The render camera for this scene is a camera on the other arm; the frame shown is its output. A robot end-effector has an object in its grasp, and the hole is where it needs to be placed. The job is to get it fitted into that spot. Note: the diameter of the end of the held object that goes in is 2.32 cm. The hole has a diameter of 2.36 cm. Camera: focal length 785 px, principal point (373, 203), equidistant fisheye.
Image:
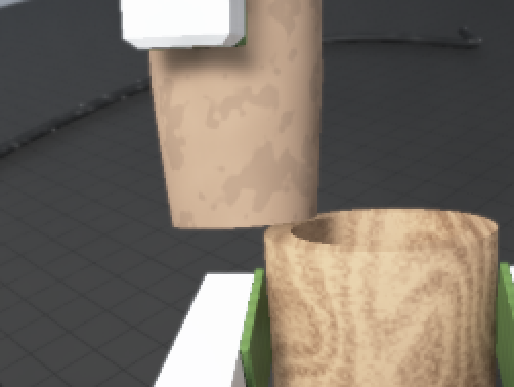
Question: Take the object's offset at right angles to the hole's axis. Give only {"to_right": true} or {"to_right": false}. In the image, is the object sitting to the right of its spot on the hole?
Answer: {"to_right": false}
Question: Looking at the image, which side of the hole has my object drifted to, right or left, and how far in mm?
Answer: Left, 18.1 mm
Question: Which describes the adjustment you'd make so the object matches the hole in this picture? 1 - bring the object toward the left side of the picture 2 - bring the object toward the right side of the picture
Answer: 2
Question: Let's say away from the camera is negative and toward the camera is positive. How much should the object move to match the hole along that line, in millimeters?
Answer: +4.5 mm
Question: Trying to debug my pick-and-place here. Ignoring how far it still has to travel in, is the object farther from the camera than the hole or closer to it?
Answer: Farther
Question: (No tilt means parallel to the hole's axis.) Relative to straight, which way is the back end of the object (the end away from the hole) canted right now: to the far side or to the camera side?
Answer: Far side
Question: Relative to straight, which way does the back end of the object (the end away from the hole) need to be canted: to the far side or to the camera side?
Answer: Camera side
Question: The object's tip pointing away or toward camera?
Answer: toward
